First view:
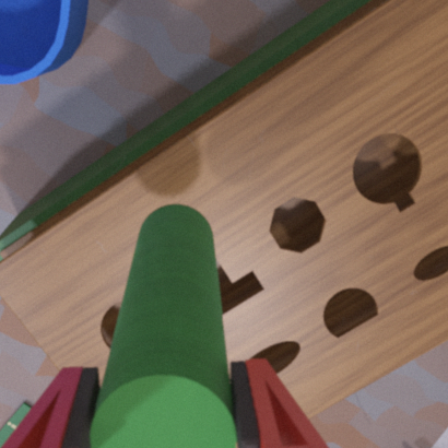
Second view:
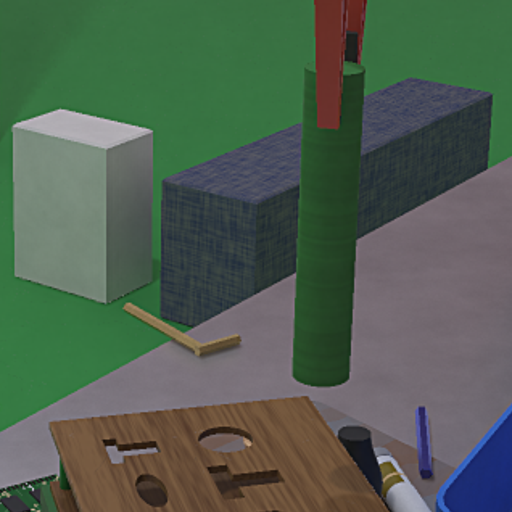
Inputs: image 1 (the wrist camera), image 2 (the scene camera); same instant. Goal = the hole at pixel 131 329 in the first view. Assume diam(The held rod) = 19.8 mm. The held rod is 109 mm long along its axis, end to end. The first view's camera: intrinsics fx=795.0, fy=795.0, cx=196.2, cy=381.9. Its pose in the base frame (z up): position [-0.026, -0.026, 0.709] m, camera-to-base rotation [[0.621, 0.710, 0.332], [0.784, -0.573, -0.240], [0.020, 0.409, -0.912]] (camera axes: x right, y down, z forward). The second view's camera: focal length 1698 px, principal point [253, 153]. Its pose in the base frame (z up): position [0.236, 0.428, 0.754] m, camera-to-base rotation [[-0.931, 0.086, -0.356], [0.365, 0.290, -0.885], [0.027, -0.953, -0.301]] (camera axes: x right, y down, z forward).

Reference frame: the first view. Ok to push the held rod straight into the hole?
No. Move the held rod 10 mm left and 40 mm to the far side. Then push it straight in.
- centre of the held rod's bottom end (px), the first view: [176, 241]
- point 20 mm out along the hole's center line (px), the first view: [128, 352]
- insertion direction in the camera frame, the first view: [-0.02, -0.41, 0.91]
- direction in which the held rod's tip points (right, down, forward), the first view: [-0.01, -0.41, 0.91]
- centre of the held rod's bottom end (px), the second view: [320, 375]
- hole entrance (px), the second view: [225, 439]
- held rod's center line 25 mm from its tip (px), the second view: [323, 307]
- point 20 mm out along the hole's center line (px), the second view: [226, 389]
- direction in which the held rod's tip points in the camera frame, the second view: [-0.03, 0.96, 0.29]
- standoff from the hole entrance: 38 mm
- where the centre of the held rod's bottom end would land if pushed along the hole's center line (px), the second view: [316, 475]
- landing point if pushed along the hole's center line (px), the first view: [176, 210]
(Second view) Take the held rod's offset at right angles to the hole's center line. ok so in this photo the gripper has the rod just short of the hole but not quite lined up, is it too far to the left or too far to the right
too far to the right
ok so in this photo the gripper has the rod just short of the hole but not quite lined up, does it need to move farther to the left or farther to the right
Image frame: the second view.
farther to the left
